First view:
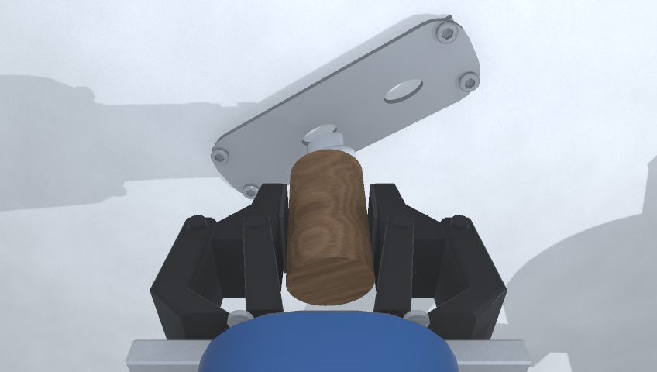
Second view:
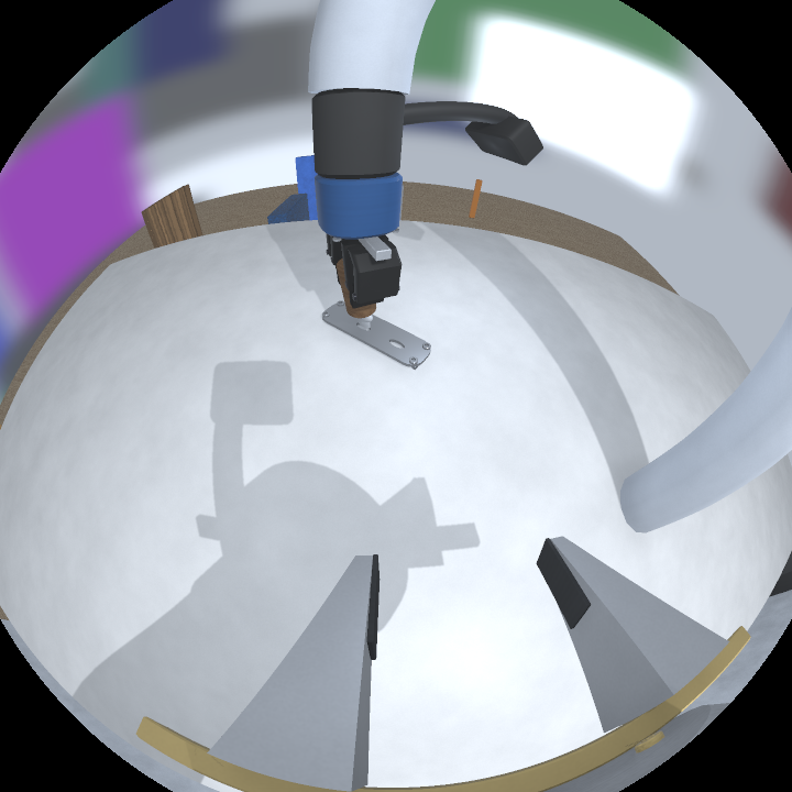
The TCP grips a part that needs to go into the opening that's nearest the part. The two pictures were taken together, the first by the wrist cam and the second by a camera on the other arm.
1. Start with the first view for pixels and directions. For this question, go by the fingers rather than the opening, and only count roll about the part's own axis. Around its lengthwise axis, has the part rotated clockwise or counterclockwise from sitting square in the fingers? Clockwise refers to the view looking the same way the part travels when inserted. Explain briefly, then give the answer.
Across its tip, its midline runs from (308,146) to (341,134)
Square in the fingers, that would run from (307,140) to (342,140)
So it's rolled about 24° counterclockwise
Final answer: counterclockwise
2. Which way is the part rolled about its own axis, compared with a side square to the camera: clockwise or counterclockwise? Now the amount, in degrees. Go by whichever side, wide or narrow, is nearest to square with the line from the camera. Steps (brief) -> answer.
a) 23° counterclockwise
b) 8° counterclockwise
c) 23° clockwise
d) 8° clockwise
Across its tip, its midline runs from (308,146) to (341,134)
Square to the camera, that would run from (307,141) to (342,139)
So it's rolled about 23° counterclockwise
Final answer: a
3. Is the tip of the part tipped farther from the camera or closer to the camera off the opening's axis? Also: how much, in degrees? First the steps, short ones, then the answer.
If it were straight, the part would be seen about 32° from end-on
It's seen about 39° from end-on
Its back end leans 39 - 32 = 7° farther from the camera, so its tip points closer to the camera
Final answer: 7° closer
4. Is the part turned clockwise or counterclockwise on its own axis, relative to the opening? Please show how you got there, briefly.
Across its tip, its midline runs from (308,146) to (341,134)
Matched to the opening, that would run from (310,147) to (340,132)
So it's rolled about 7° clockwise
Final answer: clockwise
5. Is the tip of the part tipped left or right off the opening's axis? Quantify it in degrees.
2° left
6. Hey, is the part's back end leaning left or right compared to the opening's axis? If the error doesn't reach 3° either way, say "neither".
neither
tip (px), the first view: (324,140)
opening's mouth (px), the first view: (319,135)
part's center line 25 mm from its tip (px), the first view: (326,189)
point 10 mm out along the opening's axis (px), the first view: (318,150)
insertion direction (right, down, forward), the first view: [0.00, -0.60, 0.80]
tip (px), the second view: (364,324)
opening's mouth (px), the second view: (363,326)
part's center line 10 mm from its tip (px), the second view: (362,315)
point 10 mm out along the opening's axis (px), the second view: (363,317)
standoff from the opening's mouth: 4.0 mm
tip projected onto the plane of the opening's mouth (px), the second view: (364,327)
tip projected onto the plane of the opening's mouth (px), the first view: (325,134)
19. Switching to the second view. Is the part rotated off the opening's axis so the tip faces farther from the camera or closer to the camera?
farther
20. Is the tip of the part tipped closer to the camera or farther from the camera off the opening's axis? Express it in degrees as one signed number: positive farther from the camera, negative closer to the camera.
4
